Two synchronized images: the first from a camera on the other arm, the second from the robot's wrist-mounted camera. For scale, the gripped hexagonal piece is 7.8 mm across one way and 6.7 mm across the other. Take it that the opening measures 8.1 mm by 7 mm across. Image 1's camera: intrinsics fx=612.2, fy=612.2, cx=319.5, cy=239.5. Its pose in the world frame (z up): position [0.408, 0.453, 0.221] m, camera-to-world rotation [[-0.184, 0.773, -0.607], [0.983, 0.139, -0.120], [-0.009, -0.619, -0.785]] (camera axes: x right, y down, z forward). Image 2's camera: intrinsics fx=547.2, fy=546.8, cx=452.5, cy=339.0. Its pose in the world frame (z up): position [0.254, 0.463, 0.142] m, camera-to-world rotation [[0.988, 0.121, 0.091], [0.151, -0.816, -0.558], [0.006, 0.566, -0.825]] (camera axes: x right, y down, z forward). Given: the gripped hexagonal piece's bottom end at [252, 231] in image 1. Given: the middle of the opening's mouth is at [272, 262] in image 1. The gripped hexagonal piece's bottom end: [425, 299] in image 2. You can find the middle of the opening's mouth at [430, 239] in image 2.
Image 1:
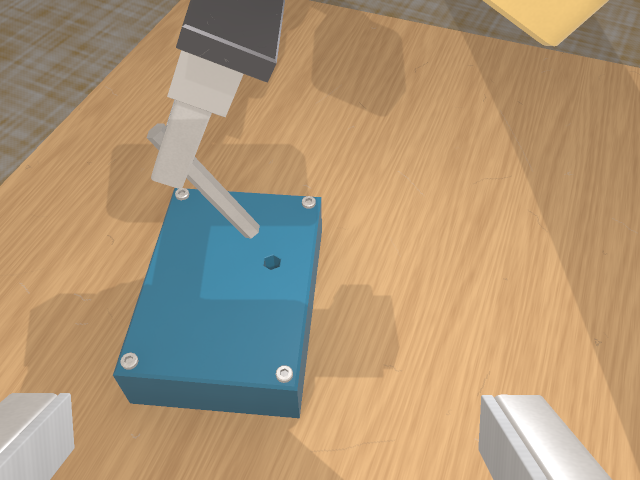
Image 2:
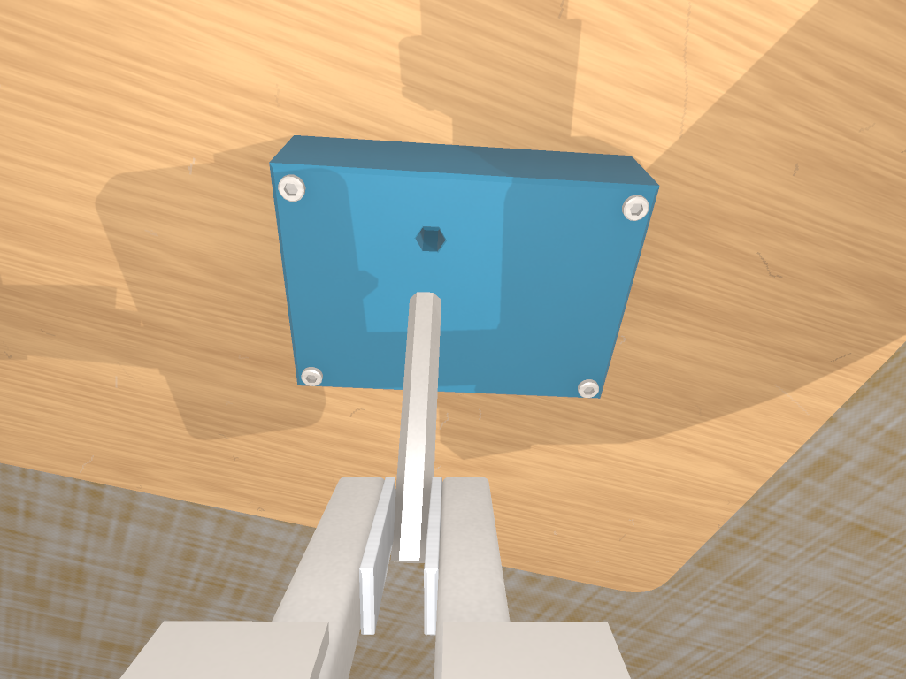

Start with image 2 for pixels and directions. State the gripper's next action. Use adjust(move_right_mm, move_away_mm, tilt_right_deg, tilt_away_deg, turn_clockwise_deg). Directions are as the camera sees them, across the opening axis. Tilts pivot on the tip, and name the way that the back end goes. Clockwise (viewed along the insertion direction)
adjust(0.2, -6.8, -1, -29, 3)

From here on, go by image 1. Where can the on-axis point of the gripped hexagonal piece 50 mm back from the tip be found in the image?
[173, 149]

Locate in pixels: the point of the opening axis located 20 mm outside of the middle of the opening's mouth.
[268, 233]

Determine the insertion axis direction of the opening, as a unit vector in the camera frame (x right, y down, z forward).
[0.01, 0.62, 0.79]

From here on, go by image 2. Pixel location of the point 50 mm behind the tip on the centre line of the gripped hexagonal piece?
[413, 510]

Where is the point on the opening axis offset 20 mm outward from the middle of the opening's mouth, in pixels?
[428, 274]

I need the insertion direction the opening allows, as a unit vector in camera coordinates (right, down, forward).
[-0.01, -0.57, 0.82]

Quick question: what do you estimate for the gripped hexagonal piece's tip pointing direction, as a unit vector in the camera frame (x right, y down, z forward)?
[0.03, -0.90, 0.44]

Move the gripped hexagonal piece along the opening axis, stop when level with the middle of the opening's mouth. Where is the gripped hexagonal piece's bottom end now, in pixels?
[428, 262]

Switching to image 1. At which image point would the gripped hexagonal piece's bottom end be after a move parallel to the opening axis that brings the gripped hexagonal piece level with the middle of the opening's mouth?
[256, 260]
